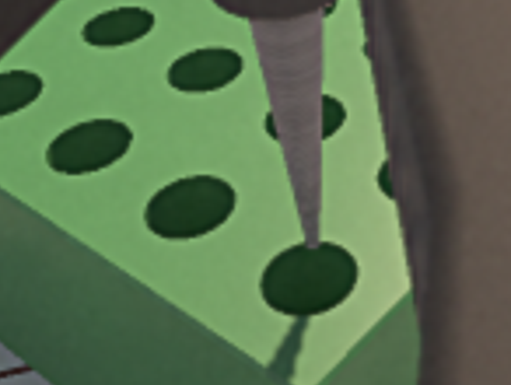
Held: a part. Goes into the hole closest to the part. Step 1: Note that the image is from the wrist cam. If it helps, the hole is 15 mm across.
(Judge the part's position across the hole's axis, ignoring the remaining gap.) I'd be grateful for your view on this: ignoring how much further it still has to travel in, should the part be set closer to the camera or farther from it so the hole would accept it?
farther
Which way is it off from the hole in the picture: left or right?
Right
